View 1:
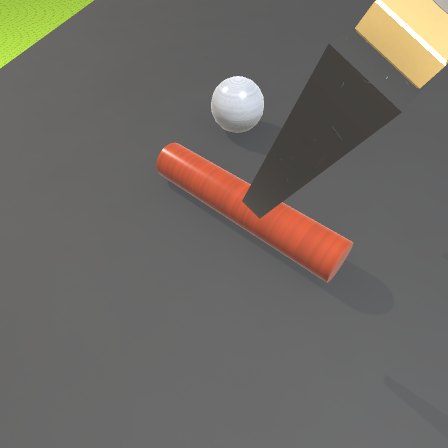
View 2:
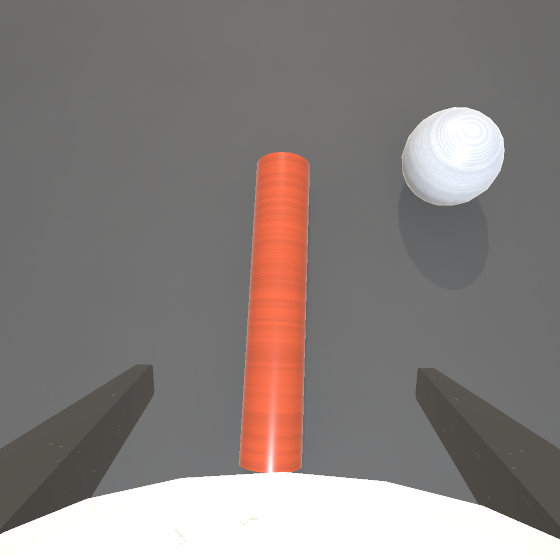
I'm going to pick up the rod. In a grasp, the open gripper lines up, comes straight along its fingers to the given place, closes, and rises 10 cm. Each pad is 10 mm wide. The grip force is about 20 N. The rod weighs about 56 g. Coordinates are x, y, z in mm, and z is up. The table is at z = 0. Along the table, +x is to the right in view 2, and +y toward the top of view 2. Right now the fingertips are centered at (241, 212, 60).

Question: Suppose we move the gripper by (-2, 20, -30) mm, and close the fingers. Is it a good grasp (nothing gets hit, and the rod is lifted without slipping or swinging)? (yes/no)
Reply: no
